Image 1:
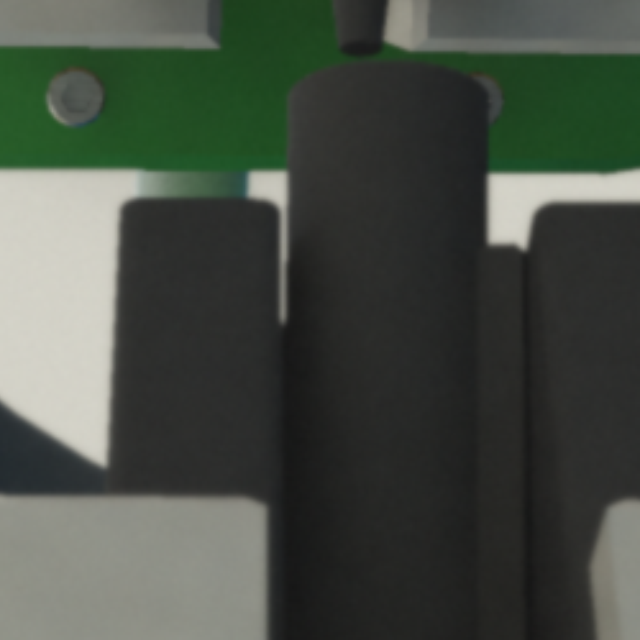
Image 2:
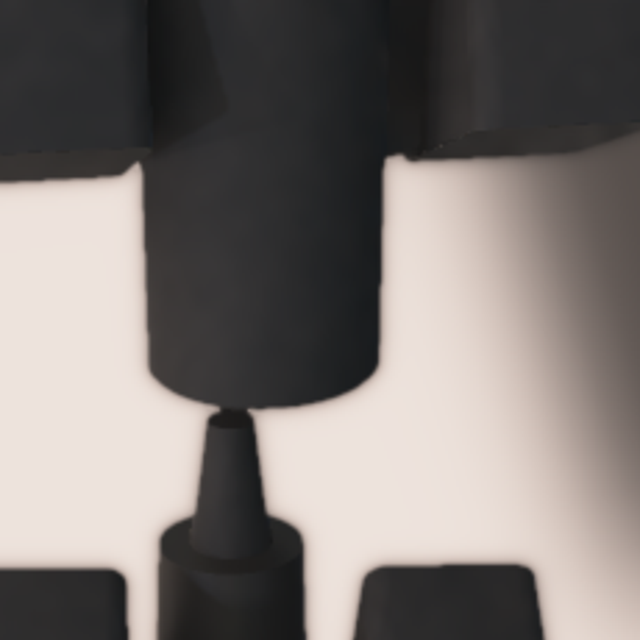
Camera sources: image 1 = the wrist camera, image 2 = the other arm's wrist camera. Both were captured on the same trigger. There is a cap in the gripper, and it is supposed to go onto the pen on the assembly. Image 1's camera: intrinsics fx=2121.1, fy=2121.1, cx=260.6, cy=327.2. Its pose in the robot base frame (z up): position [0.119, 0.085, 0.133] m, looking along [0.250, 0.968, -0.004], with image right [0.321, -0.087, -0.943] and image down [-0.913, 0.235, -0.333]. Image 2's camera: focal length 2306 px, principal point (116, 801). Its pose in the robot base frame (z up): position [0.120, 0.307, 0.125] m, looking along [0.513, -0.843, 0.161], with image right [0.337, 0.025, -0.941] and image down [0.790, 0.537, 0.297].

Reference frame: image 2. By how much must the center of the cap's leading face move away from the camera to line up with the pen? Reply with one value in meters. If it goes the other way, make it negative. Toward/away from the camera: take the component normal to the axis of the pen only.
-0.0002
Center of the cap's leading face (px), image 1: (388, 93)
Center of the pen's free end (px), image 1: (360, 49)
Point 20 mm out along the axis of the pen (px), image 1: (359, 386)
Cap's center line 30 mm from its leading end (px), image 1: (383, 615)
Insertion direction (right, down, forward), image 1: [0.01, -0.97, 0.24]
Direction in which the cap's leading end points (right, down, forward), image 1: [0.02, -0.97, 0.24]
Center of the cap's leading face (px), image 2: (263, 367)
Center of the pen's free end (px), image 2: (230, 418)
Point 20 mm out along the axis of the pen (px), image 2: (229, 7)
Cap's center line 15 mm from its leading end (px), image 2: (261, 58)
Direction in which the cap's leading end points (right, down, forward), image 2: [0.04, 0.84, 0.54]
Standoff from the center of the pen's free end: 0.0027 m
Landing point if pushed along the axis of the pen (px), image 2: (263, 417)
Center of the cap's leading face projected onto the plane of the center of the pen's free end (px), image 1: (388, 50)
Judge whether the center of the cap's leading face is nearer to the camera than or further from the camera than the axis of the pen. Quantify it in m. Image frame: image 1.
Further, 0.0002 m
